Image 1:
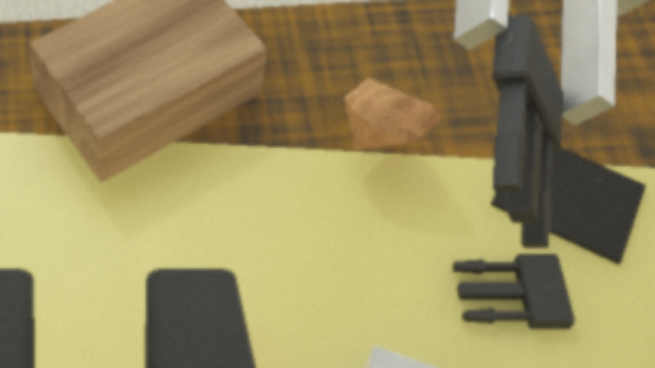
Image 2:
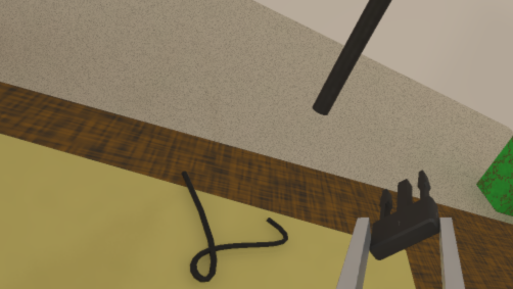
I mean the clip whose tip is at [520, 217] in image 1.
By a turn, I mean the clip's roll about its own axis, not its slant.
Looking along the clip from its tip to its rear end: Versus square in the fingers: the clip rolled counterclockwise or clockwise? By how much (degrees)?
clockwise, 29.1 degrees
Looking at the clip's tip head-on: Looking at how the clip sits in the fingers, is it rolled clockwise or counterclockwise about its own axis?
clockwise
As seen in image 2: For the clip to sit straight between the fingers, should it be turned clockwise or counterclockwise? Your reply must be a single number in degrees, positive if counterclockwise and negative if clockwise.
-29.1
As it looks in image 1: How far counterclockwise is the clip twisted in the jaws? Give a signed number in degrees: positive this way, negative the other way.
-29.1
